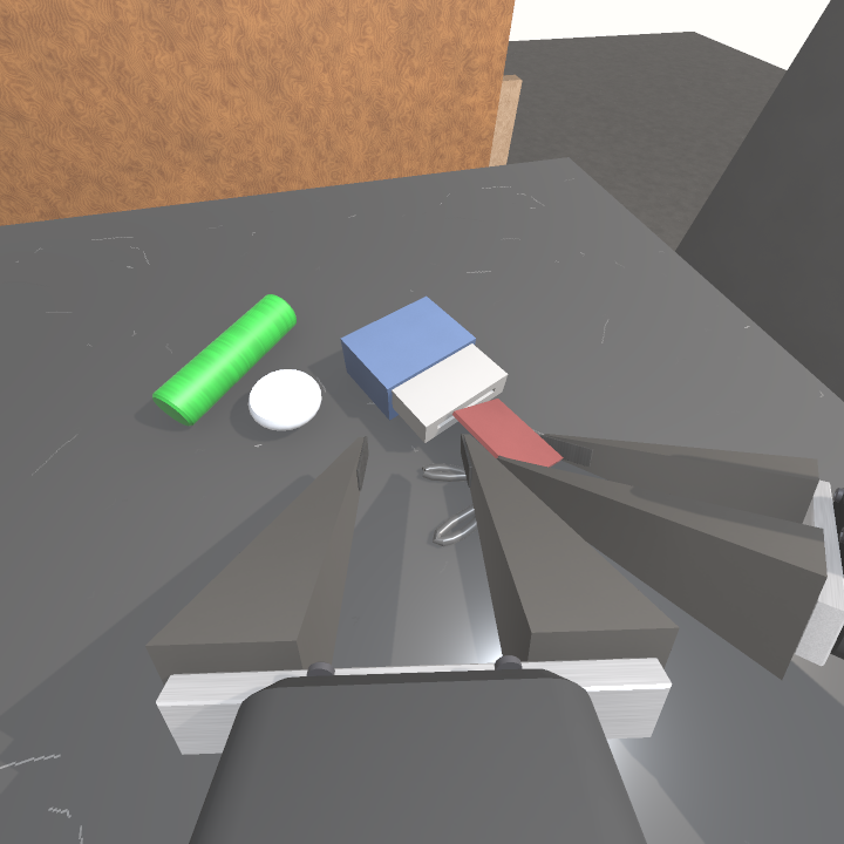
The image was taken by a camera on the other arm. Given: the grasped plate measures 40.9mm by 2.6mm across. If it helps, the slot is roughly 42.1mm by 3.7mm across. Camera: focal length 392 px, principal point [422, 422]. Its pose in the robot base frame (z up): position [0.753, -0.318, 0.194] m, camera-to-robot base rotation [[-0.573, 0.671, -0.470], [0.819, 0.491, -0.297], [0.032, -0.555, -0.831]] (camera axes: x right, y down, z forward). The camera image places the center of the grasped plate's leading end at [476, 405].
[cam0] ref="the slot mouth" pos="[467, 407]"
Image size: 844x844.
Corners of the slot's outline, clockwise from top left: [438, 425], [495, 387], [494, 391], [437, 429]
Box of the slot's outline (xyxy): [437, 387, 495, 429]
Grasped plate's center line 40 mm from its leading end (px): [529, 456]
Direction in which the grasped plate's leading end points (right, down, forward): [-0.62, -0.66, 0.42]
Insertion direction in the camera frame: [-0.62, -0.66, 0.42]
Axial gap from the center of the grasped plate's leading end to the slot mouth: 1.7 mm
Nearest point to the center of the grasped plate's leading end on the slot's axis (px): [469, 409]
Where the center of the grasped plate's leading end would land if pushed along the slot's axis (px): [474, 403]
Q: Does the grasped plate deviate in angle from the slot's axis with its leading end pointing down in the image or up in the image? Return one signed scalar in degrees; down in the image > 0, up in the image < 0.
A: 0
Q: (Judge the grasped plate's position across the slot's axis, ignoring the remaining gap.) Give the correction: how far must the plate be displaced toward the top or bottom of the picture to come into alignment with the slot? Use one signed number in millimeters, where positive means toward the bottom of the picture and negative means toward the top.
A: +4.2 mm
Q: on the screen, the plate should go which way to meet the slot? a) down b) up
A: a
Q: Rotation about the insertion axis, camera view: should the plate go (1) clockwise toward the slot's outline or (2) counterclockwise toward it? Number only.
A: 2
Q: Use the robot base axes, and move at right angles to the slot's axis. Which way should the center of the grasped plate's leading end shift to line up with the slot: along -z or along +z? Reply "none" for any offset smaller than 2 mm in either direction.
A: none
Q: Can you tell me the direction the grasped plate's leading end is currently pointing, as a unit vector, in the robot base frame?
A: [-0.29, -0.96, 0.00]
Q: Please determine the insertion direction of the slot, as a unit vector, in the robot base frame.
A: [-0.29, -0.96, 0.00]
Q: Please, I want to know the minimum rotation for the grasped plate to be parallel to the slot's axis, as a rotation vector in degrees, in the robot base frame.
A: [0, 0, 0]
